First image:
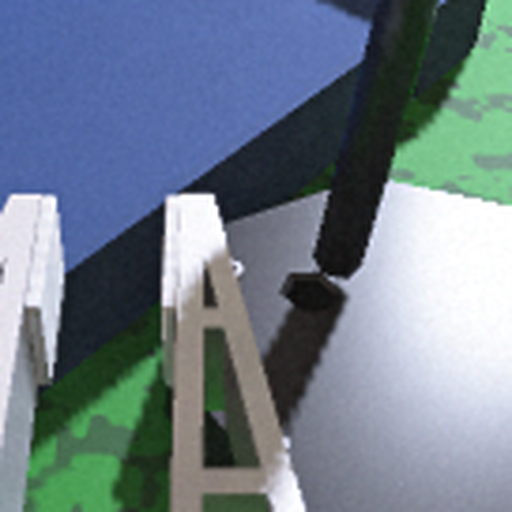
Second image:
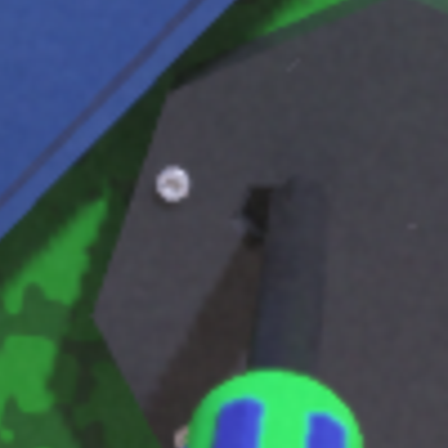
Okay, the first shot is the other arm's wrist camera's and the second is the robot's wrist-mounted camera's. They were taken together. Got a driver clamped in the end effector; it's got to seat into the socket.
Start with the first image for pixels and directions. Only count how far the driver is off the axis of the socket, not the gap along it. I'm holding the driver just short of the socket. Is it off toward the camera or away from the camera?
It's off away from the camera.
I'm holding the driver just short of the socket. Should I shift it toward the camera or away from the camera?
I should shift it toward the camera.
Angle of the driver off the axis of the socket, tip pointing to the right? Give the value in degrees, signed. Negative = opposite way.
-2.2
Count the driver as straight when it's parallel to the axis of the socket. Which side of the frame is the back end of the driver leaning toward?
Right
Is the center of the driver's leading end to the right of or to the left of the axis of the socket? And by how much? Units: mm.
3.3 mm right
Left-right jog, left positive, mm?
3.3 mm
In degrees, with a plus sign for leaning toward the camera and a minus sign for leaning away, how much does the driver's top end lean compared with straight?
+5.2°
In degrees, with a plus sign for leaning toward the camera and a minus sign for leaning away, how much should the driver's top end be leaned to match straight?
-5.2°
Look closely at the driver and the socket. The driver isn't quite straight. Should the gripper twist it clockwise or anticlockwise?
anticlockwise
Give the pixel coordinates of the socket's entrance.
(311, 291)
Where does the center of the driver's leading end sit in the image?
(336, 263)
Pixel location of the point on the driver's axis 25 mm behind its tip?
(365, 157)
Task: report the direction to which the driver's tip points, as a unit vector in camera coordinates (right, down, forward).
[-0.12, 0.69, 0.72]
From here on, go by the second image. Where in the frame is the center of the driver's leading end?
(301, 201)
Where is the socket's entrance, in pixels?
(268, 220)
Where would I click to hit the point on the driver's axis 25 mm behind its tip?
(293, 277)
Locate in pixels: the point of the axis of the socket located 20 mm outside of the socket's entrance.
(259, 265)
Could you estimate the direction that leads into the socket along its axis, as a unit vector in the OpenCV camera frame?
[0.00, -0.51, 0.86]
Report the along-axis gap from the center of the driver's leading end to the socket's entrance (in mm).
3.0
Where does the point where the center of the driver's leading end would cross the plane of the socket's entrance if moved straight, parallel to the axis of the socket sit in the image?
(302, 195)
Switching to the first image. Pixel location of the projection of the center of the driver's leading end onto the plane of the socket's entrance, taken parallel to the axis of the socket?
(333, 276)
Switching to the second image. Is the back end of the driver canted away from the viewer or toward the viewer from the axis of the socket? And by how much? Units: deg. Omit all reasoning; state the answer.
5.5° away
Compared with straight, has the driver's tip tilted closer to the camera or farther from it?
Closer to the camera.
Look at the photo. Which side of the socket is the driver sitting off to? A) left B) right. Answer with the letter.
B
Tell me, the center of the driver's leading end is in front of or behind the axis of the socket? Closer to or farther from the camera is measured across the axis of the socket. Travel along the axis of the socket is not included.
in front
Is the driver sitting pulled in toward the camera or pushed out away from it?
Pulled in toward the camera, 4.4 mm.
